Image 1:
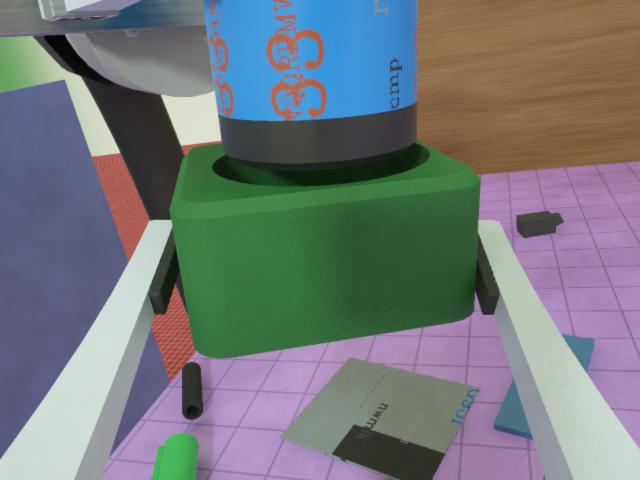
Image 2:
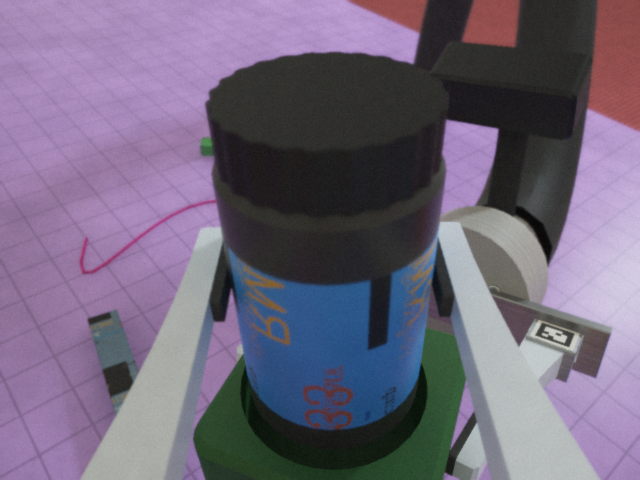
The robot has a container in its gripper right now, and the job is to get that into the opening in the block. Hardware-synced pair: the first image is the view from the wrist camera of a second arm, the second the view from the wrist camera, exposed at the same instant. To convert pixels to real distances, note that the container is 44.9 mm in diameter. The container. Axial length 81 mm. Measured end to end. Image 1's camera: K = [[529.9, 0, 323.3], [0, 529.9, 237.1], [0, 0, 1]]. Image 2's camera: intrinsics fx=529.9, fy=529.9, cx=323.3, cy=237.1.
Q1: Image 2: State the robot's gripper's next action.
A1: It's lined up and straight, so guide it straight in.
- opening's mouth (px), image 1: [320, 156]
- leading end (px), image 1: [320, 148]
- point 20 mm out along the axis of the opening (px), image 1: [314, 67]
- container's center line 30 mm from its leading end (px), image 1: [311, 10]
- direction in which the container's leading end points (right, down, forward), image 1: [0.06, 0.93, 0.36]
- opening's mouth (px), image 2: [333, 380]
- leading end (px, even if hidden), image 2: [333, 376]
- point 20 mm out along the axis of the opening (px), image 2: [332, 330]
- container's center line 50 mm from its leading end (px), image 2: [329, 229]
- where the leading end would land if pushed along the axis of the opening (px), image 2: [333, 380]
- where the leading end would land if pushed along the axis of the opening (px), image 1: [320, 156]
